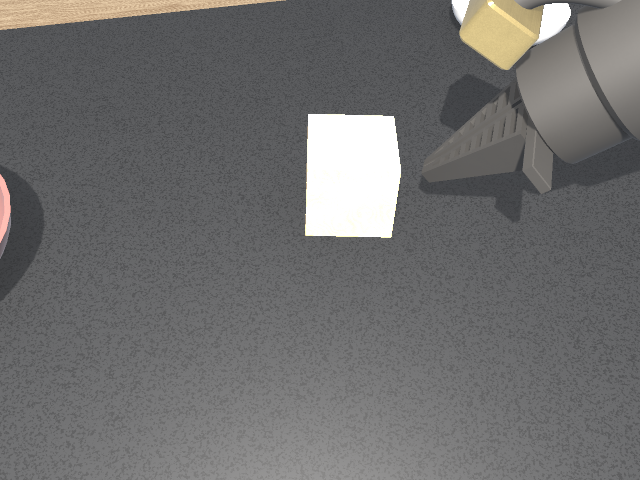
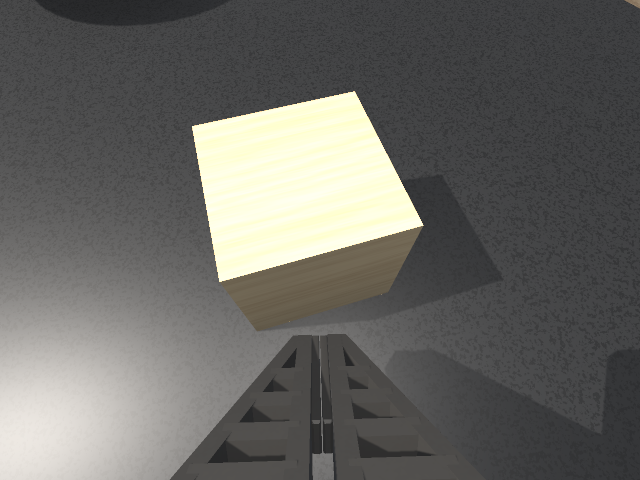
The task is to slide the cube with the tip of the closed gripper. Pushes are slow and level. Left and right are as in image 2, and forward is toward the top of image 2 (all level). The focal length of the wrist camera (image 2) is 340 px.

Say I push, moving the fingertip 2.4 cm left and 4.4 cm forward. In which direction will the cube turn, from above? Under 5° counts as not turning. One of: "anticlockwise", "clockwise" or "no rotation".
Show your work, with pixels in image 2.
The push goes from (319, 347) to (244, 202).
In image 2, it goes mostly up.
The center of mass is at (302, 219). Projected to the push's height, it's at (300, 201).
The push's line passes left of the center of mass.
Pushing up, left of the center of mass, turns it clockwise.
Answer: clockwise

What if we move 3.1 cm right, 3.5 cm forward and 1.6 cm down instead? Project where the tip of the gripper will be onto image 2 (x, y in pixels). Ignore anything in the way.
(410, 249)

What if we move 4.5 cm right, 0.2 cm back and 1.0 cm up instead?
(518, 350)

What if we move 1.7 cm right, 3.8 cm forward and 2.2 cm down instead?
(368, 251)

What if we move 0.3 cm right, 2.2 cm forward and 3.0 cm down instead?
(327, 300)
